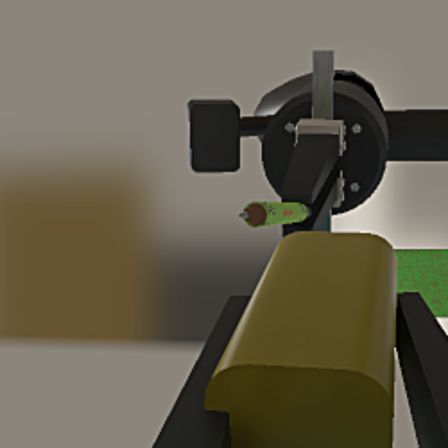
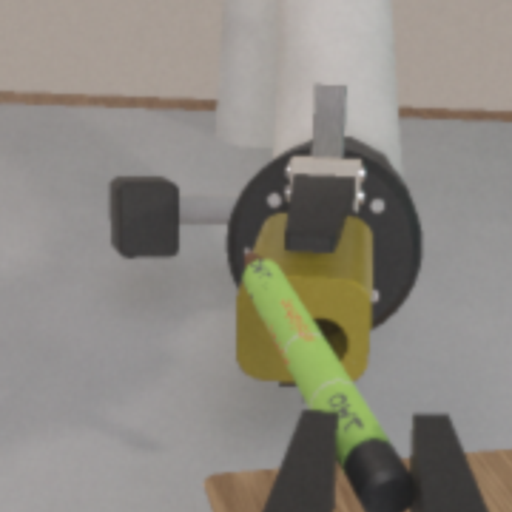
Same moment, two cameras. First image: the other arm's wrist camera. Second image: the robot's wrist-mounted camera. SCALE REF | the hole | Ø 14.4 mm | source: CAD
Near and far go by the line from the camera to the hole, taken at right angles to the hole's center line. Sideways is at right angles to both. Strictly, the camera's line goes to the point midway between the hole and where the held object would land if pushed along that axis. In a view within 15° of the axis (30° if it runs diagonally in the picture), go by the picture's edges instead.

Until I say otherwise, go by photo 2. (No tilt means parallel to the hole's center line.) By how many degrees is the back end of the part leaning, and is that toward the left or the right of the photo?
17°, toward the right.
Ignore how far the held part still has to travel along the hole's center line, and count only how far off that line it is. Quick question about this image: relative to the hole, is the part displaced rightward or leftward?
It's displaced leftward.
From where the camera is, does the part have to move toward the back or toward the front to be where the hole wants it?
back
